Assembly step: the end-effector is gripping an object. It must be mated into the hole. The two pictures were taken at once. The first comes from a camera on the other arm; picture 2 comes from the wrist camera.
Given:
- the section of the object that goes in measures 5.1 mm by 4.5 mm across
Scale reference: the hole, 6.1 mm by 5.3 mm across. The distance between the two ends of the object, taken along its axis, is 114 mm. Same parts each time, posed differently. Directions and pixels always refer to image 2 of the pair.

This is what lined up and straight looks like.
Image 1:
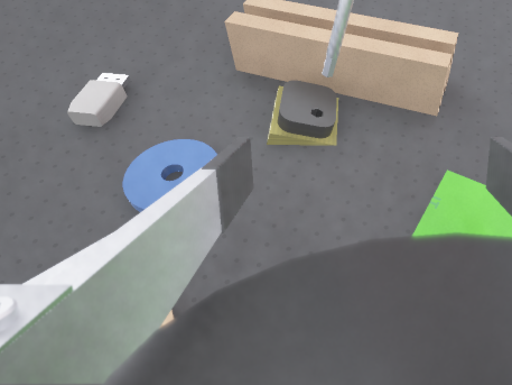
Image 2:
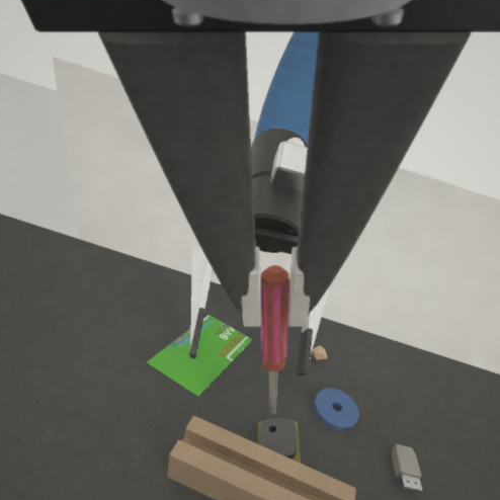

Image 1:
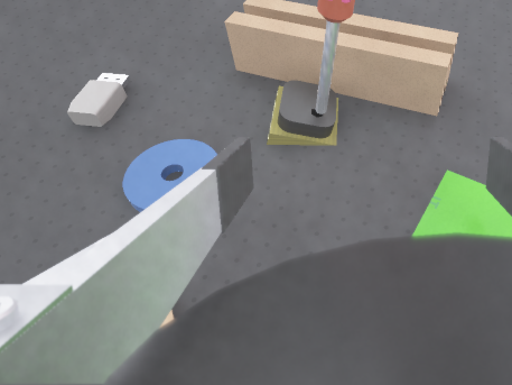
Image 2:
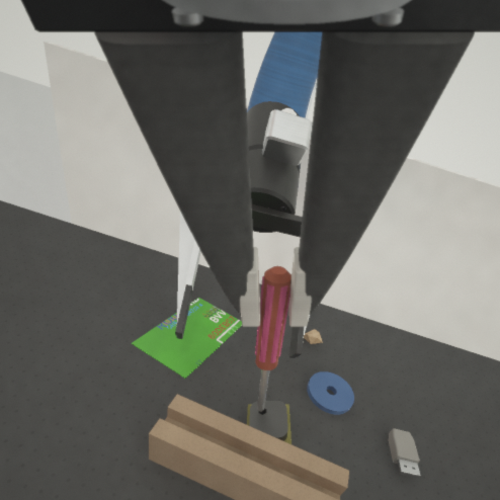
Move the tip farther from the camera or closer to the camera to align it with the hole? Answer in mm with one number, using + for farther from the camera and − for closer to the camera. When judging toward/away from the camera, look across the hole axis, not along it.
-1
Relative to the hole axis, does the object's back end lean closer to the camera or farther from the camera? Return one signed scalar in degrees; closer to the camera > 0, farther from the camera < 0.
1
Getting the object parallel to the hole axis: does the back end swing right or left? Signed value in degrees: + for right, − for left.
-5
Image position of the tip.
(260, 408)
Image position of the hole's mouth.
(262, 411)

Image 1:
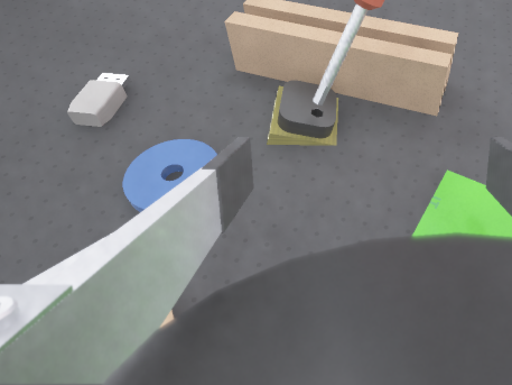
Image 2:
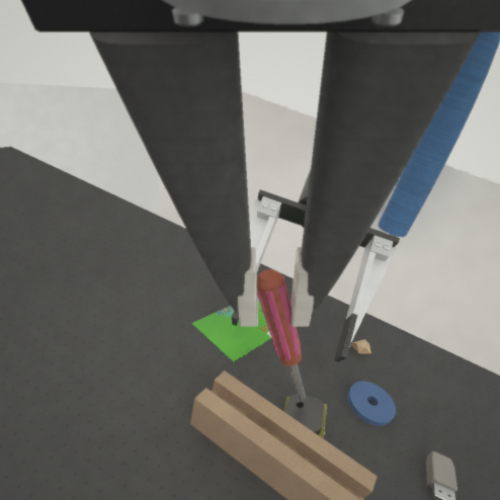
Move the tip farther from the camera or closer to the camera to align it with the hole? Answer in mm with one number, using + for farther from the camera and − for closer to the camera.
-1
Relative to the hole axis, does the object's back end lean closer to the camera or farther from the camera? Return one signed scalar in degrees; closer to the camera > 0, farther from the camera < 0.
11
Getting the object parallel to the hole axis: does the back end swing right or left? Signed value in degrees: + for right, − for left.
11
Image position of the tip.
(302, 397)
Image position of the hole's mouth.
(299, 404)
